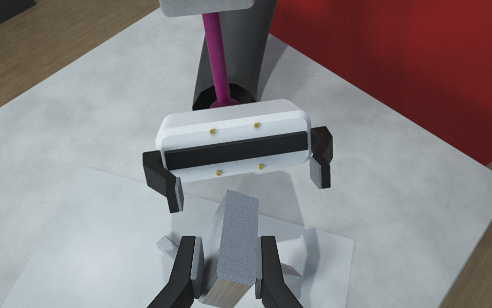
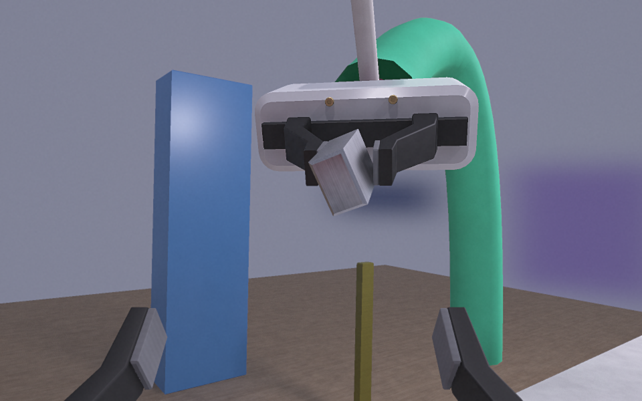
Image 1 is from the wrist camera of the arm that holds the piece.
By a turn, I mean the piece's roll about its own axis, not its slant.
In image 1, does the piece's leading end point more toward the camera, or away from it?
away

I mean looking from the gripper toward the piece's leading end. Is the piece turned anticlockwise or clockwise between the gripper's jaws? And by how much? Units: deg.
clockwise, 22°
